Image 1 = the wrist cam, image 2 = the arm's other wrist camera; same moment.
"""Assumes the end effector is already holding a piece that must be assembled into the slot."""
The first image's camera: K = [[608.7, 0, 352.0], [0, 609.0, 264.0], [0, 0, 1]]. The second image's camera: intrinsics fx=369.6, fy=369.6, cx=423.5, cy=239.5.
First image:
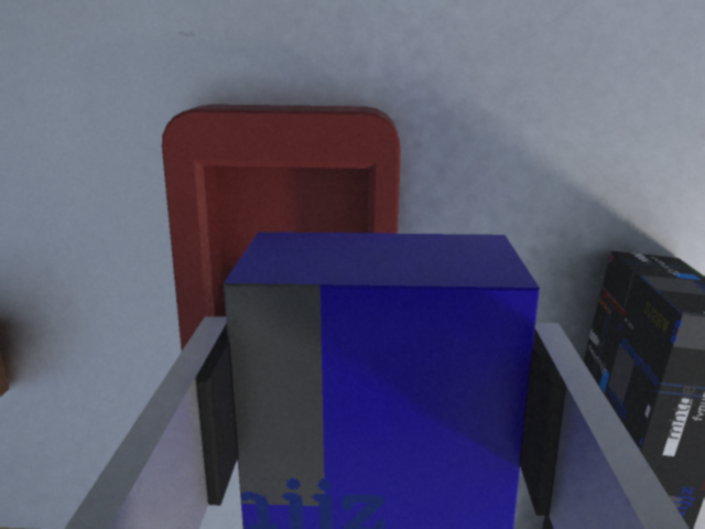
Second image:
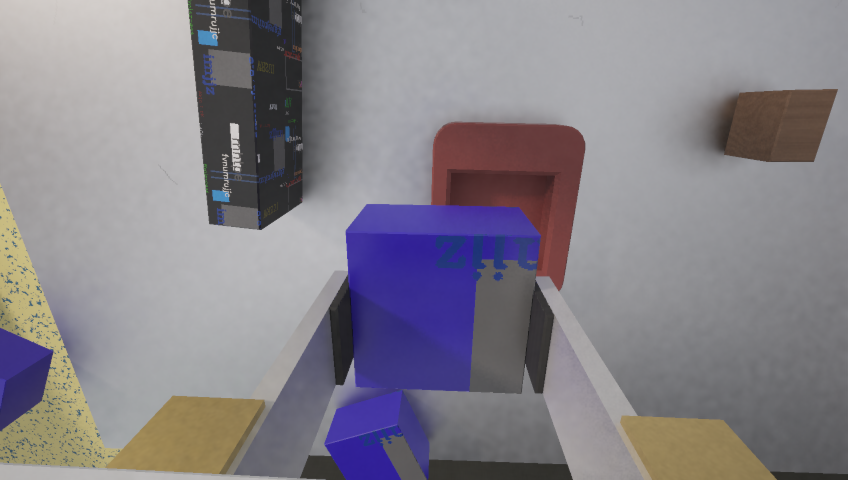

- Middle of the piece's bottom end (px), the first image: (378, 343)
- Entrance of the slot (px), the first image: (286, 248)
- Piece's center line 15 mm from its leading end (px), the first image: (378, 381)
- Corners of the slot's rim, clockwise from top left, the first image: (201, 166), (368, 169), (365, 323), (212, 319)
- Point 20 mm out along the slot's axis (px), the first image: (275, 271)
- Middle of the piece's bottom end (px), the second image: (440, 274)
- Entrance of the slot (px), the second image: (498, 224)
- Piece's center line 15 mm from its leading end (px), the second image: (440, 295)
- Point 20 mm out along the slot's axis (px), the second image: (505, 238)
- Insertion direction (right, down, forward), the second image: [0.05, -0.33, 0.94]
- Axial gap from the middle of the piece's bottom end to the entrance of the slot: 59.1 mm
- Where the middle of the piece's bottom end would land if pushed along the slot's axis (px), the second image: (441, 222)
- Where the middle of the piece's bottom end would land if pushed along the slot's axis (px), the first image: (380, 251)
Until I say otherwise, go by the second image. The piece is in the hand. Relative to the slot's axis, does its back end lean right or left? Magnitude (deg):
0°
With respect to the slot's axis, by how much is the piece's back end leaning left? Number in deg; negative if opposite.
0
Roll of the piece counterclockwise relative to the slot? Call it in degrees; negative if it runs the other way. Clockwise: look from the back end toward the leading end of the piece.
1
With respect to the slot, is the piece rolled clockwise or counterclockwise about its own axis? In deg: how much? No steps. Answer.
Counterclockwise, 1°
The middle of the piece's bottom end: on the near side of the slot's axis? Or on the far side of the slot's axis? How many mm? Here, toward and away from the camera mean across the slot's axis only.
Near side, 8.1 mm
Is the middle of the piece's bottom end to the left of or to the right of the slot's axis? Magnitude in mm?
Left, 26.5 mm
